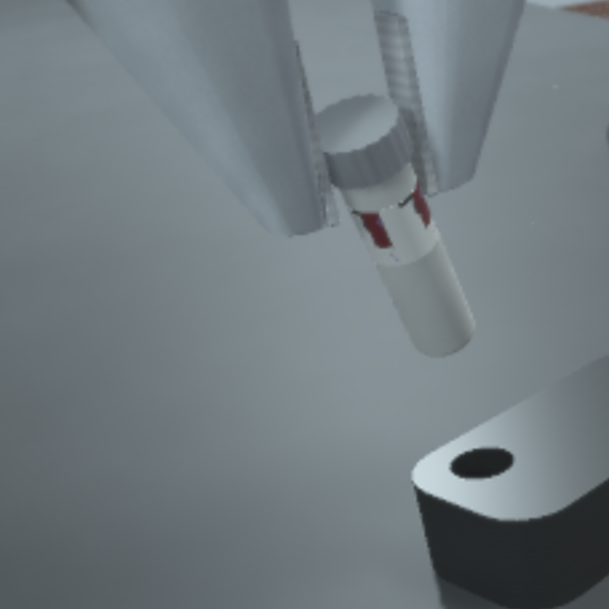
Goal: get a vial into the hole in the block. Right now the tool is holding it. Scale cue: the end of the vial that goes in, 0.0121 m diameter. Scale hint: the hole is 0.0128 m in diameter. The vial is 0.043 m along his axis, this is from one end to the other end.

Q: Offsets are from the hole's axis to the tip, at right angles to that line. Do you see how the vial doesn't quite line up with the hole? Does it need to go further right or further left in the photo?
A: It needs to go further right.

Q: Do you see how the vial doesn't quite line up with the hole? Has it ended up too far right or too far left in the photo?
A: It's ended up too far left.

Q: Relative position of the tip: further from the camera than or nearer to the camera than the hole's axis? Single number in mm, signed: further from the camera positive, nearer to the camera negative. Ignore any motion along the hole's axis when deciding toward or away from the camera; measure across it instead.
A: 3.8

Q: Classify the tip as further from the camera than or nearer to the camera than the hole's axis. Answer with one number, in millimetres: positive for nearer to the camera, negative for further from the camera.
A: -3.8

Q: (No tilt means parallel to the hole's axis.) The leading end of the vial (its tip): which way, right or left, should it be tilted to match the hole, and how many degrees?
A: Left, 10°

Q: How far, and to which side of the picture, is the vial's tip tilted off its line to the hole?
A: 10° to the right

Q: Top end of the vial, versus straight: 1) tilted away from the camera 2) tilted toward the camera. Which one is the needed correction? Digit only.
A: 1

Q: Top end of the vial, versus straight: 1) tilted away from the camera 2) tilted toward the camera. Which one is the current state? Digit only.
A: 2

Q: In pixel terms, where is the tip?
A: [445, 335]

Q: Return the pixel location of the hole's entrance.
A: [482, 463]

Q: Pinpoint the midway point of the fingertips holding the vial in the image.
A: [375, 207]

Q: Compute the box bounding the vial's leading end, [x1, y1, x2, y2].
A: [416, 315, 473, 356]

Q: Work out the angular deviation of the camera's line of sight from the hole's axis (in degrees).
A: 62

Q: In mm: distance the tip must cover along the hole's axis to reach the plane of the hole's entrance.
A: 25.2 mm

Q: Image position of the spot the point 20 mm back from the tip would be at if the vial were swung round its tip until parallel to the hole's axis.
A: [424, 227]

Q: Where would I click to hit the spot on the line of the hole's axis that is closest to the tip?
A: [459, 341]

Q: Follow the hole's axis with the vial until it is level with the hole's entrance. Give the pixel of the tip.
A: [468, 456]
